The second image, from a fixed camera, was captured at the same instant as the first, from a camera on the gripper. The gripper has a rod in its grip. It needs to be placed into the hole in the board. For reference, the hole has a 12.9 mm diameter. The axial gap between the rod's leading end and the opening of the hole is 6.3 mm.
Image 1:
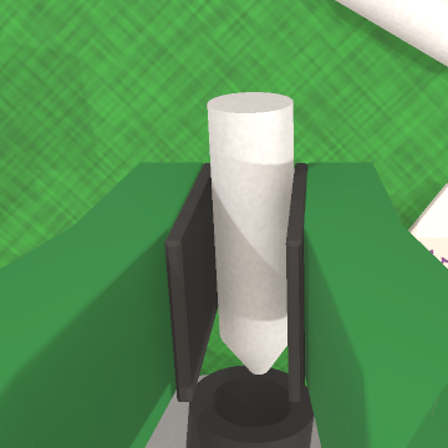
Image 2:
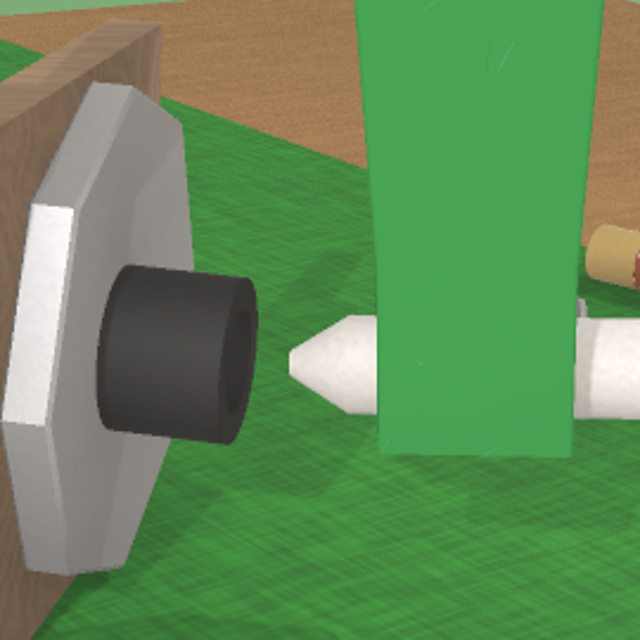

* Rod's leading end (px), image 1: (259, 368)
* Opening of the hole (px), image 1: (252, 400)
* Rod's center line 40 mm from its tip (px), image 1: (251, 120)
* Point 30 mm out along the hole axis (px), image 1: (270, 223)
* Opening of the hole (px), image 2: (238, 361)
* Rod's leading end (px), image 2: (290, 363)
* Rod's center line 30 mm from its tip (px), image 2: (548, 367)
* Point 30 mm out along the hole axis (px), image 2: (491, 392)
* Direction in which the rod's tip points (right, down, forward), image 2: [-1.00, -0.02, 0.08]
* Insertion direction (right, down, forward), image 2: [-0.98, -0.11, 0.16]
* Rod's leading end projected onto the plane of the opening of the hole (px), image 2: (237, 356)
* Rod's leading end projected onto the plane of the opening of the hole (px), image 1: (255, 404)

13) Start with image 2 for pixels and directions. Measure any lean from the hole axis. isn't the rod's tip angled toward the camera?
yes

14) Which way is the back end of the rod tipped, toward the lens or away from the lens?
Away from the lens

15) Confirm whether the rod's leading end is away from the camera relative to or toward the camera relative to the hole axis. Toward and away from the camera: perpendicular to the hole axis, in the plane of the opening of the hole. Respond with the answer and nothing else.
Toward

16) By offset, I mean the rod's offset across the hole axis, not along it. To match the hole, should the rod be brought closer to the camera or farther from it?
Farther

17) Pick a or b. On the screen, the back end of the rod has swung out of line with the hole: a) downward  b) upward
b

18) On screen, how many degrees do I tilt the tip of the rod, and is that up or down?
6°, up

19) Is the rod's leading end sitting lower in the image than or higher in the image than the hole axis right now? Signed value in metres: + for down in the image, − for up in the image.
-0.0005

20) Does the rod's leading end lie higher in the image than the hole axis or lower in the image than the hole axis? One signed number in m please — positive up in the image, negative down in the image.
0.0005
